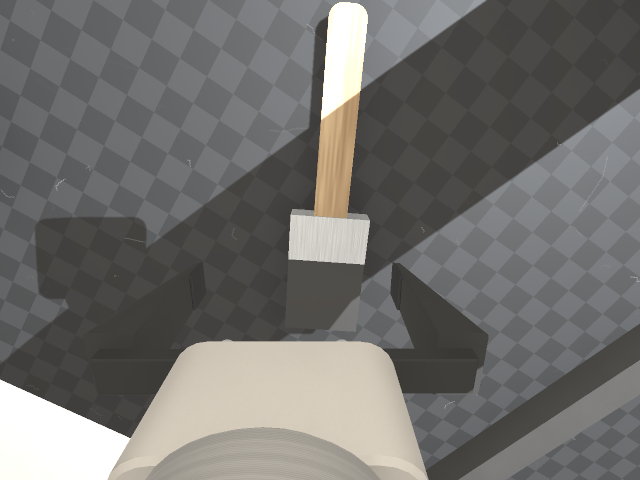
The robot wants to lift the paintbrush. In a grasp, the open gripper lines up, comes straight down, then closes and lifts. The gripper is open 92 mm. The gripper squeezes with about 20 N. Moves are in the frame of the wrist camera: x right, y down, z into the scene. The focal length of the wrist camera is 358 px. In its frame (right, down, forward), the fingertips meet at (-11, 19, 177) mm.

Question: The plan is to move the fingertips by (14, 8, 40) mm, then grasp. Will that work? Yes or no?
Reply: Yes

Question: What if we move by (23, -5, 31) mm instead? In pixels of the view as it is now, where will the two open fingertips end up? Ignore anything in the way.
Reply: (261, 263) and (419, 263)

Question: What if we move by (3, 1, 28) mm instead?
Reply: (225, 274) and (386, 274)
